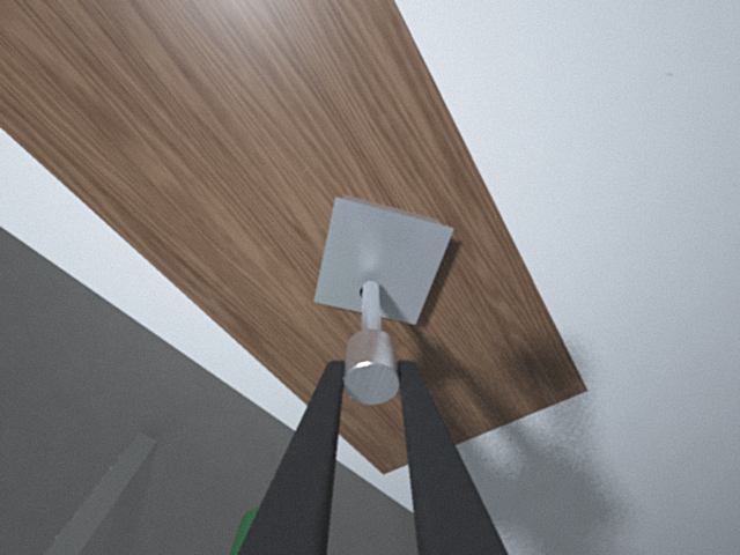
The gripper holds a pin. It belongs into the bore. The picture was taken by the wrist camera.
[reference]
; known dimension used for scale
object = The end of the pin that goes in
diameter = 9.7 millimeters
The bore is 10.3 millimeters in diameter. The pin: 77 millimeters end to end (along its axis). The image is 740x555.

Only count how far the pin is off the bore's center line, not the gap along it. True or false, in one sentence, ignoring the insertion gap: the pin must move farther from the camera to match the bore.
True, it must move farther from the camera.

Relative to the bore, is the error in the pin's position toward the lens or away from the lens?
Toward the lens

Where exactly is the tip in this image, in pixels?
(370, 288)

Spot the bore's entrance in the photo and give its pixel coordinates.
(367, 292)

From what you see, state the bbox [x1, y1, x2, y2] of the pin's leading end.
[363, 280, 378, 294]

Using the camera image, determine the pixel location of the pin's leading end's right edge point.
(378, 288)

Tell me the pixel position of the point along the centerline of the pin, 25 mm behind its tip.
(371, 310)

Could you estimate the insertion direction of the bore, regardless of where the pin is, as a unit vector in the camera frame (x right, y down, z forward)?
[0.00, -0.44, 0.90]

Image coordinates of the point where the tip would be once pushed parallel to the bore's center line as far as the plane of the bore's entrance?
(370, 281)
